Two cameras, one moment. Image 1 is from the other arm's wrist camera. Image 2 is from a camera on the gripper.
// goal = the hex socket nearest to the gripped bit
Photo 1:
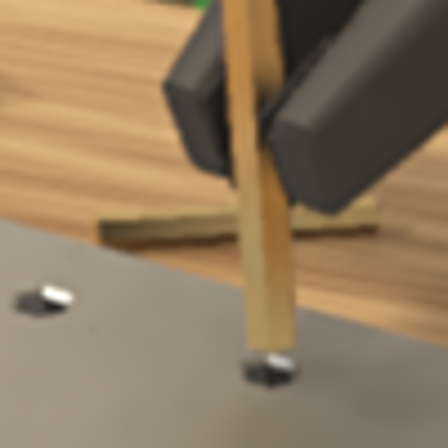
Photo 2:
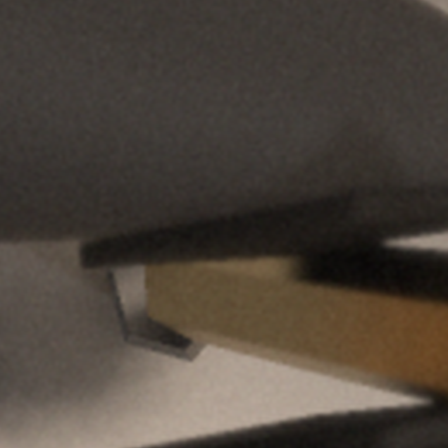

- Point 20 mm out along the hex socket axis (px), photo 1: [279, 227]
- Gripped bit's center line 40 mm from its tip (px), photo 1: [252, 27]
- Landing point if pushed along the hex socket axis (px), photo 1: [271, 371]
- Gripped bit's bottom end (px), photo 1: [273, 344]
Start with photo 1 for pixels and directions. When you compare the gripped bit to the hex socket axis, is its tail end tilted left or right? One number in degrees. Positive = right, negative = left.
-7.2
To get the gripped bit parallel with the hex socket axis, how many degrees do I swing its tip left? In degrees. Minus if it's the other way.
7.2
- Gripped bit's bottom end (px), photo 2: [188, 282]
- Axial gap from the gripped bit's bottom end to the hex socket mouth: 4 mm
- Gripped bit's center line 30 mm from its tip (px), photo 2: [433, 326]
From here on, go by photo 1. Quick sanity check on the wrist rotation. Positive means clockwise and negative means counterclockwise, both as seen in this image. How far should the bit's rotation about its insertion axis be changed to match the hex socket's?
-9.2°
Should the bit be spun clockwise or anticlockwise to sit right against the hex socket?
anticlockwise
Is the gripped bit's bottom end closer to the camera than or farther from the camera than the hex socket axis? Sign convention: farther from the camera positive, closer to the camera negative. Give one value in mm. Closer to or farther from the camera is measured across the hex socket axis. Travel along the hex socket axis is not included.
0
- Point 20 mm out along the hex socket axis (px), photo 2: [297, 258]
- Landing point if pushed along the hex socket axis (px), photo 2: [168, 287]
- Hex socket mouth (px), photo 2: [172, 289]
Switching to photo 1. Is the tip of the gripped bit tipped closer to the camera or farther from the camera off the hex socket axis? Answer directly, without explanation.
Closer
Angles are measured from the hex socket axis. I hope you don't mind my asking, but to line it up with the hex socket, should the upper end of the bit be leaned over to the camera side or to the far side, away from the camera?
Camera side
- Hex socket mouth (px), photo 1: [269, 371]
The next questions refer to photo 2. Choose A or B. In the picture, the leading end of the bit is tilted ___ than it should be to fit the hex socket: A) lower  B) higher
B
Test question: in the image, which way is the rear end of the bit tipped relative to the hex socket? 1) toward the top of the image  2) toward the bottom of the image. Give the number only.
2
